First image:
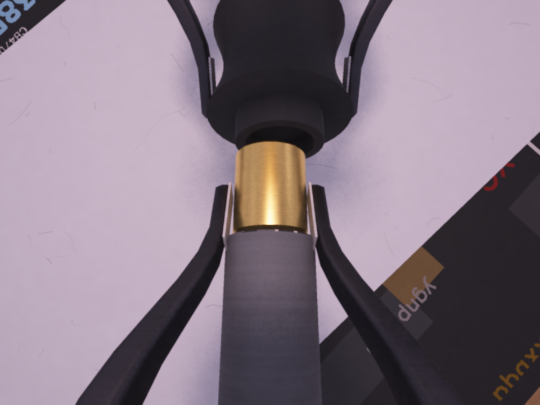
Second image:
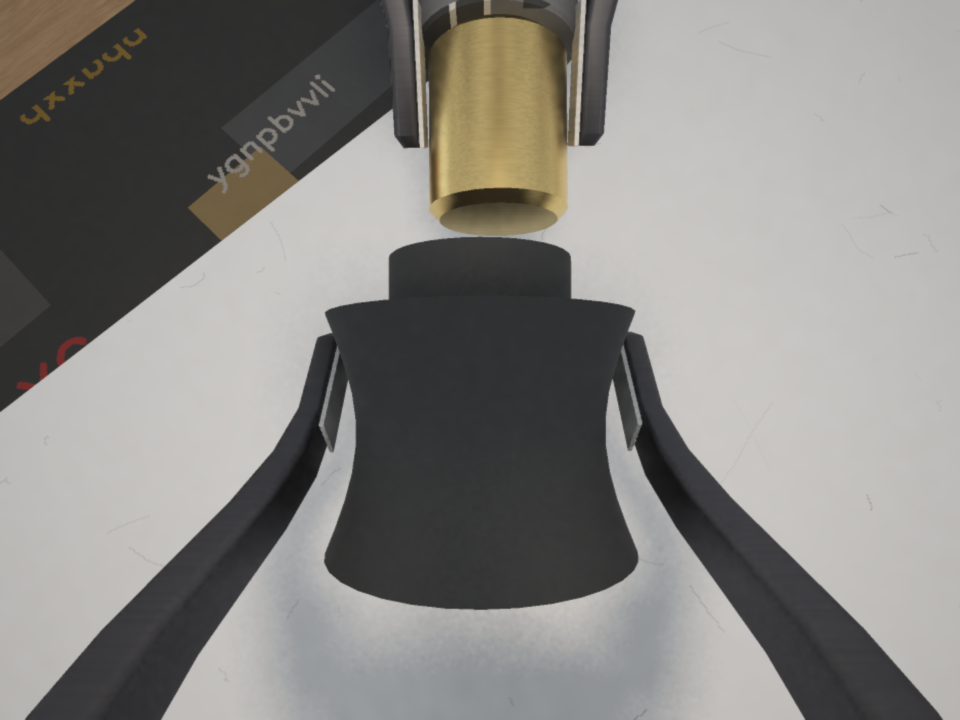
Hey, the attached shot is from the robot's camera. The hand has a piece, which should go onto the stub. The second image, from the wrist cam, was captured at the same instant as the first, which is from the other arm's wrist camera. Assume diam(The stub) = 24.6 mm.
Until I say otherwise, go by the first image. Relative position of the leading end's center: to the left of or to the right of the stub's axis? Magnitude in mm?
Right, 3.3 mm
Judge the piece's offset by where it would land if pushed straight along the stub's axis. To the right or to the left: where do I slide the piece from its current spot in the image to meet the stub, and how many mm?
To the left, 3.3 mm
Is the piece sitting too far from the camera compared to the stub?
Yes
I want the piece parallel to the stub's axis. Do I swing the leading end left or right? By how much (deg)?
0°
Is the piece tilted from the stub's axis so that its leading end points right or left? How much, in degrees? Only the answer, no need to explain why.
0°
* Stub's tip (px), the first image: (270, 154)
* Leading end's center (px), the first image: (279, 144)
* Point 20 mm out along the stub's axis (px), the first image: (270, 106)
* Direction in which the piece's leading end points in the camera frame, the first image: [0.00, 0.95, -0.31]
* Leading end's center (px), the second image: (479, 259)
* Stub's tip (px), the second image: (498, 221)
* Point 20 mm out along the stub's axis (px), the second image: (498, 333)
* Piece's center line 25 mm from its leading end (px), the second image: (480, 394)
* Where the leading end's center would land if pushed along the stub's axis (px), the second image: (479, 227)
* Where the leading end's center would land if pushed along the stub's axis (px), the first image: (279, 159)
